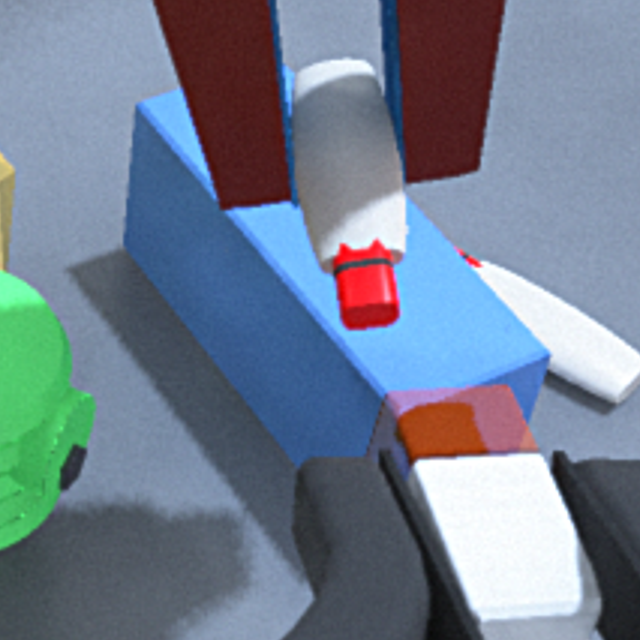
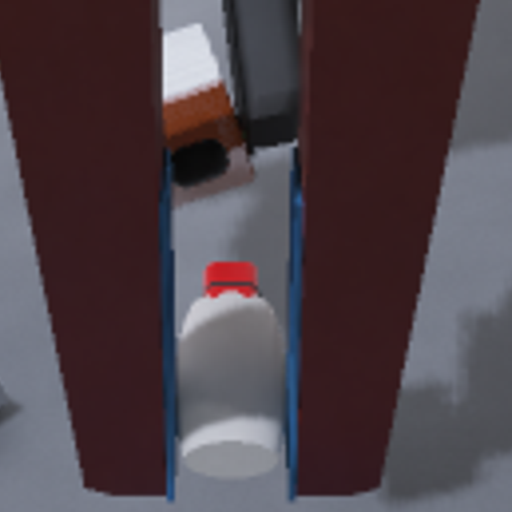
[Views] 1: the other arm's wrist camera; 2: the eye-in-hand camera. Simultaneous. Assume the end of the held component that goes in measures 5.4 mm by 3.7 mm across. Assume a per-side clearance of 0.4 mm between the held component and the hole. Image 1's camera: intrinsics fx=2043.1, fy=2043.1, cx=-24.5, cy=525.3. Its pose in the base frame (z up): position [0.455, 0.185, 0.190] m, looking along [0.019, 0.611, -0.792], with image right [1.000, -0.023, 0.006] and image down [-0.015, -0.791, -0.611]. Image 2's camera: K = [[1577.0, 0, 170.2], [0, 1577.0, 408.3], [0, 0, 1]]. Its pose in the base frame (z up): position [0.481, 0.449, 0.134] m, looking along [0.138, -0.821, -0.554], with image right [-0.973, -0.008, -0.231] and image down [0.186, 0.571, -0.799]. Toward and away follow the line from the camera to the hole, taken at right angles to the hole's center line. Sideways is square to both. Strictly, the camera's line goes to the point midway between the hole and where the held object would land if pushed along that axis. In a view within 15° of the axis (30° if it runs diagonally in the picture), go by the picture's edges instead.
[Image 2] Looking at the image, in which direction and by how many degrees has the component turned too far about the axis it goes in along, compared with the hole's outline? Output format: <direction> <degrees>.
clockwise 17
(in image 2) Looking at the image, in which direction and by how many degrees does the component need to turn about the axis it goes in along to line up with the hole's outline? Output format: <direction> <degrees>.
counterclockwise 17
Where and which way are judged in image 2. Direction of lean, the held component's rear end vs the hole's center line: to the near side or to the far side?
near side
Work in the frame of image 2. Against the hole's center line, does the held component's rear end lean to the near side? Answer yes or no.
yes
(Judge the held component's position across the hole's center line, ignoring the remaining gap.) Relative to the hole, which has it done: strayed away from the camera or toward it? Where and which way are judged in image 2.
away
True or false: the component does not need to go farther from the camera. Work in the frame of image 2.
True
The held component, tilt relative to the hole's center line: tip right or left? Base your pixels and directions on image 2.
right
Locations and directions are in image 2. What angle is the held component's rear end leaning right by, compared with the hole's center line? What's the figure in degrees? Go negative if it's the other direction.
-8
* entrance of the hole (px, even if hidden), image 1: (434, 423)
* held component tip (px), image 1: (370, 316)
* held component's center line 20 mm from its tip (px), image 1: (345, 159)
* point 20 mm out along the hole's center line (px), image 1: (368, 266)
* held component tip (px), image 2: (231, 276)
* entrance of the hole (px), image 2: (198, 163)
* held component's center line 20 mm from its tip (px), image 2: (231, 383)
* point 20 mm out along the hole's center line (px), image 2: (227, 259)
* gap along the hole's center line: 17.4 mm
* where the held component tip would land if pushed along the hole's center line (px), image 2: (205, 192)
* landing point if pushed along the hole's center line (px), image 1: (426, 454)
